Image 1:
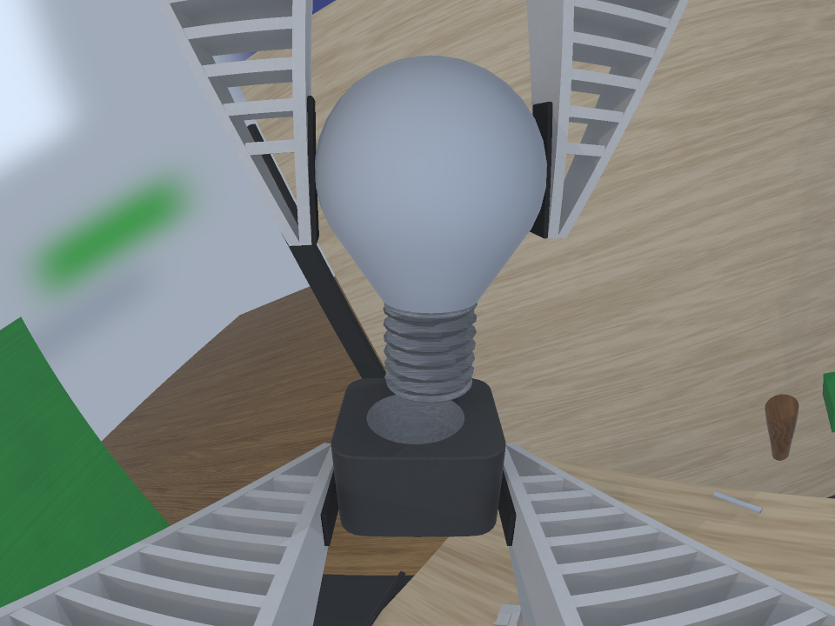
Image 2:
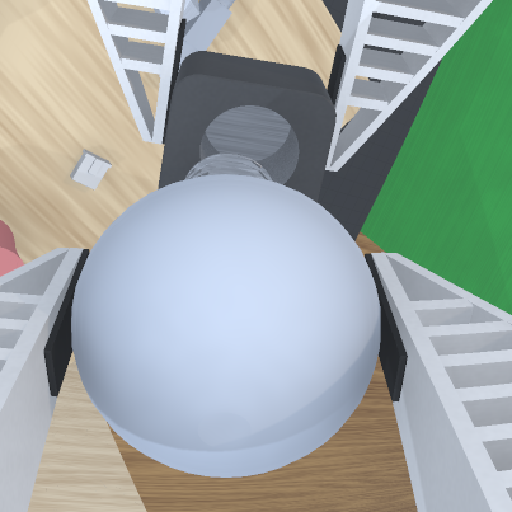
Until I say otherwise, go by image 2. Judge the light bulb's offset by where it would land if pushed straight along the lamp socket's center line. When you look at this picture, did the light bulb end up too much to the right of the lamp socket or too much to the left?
left
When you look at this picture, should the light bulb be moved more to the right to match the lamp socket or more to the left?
right
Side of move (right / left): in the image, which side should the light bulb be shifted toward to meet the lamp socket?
Right
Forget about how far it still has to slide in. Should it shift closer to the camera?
Yes
